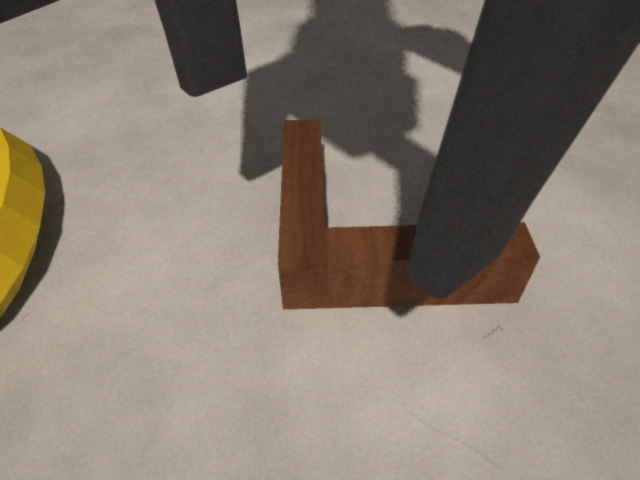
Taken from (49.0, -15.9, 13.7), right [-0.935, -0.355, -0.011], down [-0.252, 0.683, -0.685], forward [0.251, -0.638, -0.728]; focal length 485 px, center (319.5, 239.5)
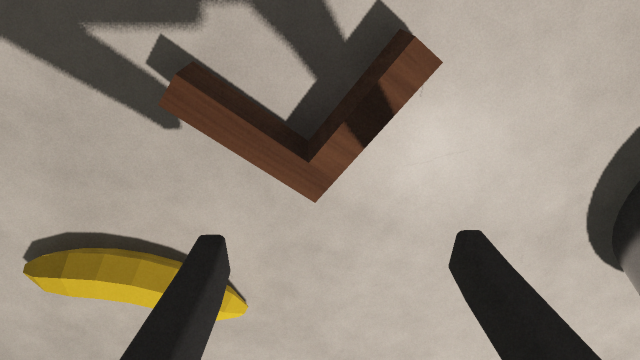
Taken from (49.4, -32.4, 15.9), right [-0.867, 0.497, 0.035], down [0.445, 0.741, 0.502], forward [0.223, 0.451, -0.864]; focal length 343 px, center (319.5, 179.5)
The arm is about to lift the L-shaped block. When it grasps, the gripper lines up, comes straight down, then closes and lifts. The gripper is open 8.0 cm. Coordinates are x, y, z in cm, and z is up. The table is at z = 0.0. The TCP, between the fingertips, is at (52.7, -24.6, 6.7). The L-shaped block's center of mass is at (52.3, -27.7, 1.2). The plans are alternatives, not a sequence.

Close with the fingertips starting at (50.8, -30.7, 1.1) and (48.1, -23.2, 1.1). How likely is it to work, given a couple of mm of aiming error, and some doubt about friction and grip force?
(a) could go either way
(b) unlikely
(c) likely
c

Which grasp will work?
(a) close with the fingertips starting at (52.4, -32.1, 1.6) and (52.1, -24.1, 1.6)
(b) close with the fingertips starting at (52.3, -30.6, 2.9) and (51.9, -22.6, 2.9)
(a)

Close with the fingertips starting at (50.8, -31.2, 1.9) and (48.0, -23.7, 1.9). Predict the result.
It's held firmly, and lifts cleanly.

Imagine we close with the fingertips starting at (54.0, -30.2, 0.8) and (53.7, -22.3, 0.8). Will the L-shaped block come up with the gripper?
No.

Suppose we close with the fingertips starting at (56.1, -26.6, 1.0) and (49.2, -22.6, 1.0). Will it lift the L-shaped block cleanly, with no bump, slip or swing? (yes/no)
no

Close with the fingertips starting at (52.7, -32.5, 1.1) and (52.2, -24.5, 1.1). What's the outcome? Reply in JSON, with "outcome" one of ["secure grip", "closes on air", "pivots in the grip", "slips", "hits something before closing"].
{"outcome": "secure grip"}

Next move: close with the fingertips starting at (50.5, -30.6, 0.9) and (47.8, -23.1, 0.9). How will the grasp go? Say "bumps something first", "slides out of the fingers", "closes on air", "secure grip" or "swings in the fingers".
secure grip

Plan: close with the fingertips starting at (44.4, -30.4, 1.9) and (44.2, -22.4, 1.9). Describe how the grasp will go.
The fingers miss it, and close on air.

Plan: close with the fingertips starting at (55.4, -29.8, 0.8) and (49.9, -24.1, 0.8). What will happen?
A finger hits the L-shaped block on the way in.

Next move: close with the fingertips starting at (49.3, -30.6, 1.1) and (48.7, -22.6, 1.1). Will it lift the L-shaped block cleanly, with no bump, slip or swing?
Yes.
